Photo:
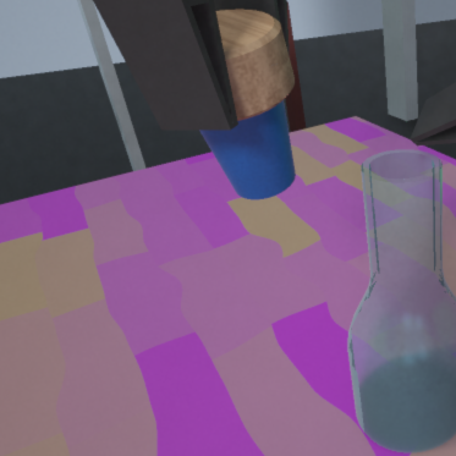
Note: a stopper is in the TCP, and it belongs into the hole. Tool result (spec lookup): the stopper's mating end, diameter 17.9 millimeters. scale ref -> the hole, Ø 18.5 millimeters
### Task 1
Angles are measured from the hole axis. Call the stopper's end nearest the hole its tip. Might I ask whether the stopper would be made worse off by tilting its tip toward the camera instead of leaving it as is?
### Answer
No

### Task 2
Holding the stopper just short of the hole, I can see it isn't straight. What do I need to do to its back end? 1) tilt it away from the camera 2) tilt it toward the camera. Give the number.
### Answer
1

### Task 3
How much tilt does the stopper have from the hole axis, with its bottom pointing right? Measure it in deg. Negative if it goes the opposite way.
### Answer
5

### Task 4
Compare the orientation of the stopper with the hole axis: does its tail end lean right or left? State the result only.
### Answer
Left

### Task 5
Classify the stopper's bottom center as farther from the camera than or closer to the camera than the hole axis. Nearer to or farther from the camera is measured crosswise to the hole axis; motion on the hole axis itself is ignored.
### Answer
Closer

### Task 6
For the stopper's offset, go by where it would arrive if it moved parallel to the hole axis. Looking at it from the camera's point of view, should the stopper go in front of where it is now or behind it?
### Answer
behind
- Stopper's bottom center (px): (265, 180)
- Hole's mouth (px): (401, 164)
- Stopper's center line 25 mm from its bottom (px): (231, 84)
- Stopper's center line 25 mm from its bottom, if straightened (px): (245, 74)
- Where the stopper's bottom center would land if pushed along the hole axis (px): (269, 202)
